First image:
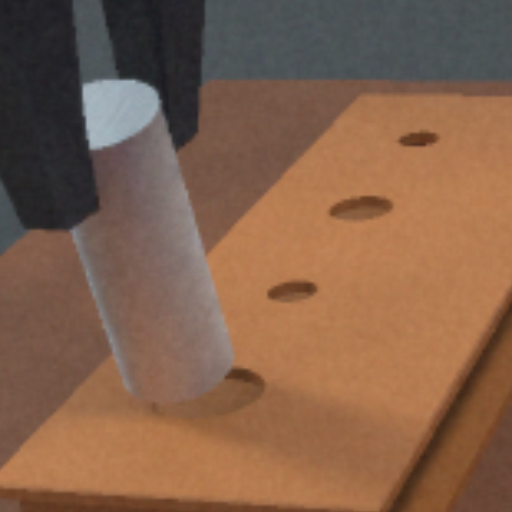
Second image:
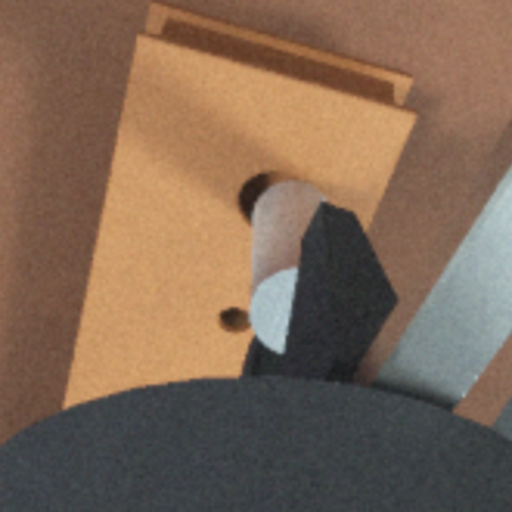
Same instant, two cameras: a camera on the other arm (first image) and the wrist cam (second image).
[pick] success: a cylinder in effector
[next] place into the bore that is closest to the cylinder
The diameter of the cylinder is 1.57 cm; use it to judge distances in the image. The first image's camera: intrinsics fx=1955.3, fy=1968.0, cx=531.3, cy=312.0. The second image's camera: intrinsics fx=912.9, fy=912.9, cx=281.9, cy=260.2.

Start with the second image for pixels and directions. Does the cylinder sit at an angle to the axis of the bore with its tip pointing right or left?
left
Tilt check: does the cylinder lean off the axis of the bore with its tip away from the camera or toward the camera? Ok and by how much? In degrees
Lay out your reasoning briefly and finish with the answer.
If it were straight, the cylinder would be seen about 36° from end-on
It's seen about 21° from end-on
Its tail end leans 36 - 21 = 15° toward the camera, so its tip points away from the camera
Answer: 15° away
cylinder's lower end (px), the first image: (178, 365)
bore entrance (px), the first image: (208, 392)
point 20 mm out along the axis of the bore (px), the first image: (188, 260)
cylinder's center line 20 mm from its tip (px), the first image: (142, 251)
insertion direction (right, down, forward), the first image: [0.07, 0.91, 0.42]
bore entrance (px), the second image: (275, 203)
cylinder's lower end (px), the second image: (292, 217)
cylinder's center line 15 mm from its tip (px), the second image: (294, 246)
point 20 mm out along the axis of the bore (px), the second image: (268, 264)
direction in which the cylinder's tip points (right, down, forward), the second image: [-0.01, -0.41, 0.91]
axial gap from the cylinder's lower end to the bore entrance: 4.4 mm
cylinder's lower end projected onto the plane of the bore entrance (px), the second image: (293, 204)
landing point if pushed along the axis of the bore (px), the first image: (183, 393)
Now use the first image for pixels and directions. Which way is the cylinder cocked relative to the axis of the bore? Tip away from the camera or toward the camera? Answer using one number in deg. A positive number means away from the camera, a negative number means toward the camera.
+14
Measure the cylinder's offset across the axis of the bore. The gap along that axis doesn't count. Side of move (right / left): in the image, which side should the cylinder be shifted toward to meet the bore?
Right
